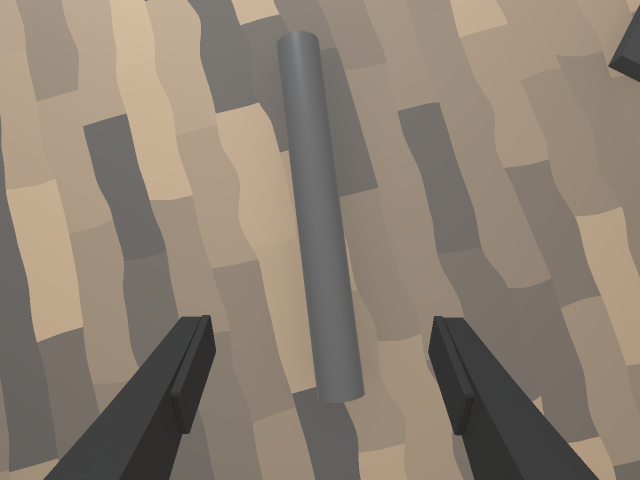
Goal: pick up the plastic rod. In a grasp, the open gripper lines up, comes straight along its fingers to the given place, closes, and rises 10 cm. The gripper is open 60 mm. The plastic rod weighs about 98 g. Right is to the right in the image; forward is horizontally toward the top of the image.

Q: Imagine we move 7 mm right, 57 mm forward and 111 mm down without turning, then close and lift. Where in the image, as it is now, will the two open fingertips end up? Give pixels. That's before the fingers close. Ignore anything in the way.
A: (281, 208) and (387, 208)

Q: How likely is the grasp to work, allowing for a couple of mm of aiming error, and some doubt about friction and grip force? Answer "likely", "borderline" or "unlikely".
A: likely

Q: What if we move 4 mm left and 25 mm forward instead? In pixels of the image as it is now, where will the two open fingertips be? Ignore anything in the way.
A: (203, 242) and (414, 242)

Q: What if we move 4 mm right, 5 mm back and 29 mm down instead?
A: (248, 337) and (420, 338)

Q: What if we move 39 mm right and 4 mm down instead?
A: (352, 330) and (563, 331)

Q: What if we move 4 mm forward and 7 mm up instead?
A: (207, 319) and (436, 320)

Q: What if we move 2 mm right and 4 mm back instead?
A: (220, 348) and (437, 349)

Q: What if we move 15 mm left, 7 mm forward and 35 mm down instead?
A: (198, 303) and (362, 303)

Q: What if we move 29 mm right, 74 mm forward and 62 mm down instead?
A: (318, 150) and (451, 150)

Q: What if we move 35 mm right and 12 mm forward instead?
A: (340, 290) and (554, 291)
